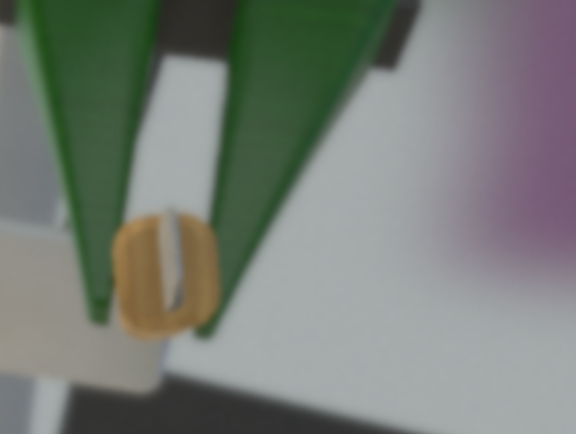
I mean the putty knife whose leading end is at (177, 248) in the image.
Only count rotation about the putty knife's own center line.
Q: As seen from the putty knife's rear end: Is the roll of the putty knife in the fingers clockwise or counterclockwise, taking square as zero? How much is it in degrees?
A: Clockwise, 13°
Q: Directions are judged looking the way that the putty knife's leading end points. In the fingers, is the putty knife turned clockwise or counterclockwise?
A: Clockwise
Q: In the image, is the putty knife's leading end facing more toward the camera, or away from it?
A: Toward
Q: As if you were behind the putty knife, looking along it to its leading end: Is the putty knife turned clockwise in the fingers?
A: Yes
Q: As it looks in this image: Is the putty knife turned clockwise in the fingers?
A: No
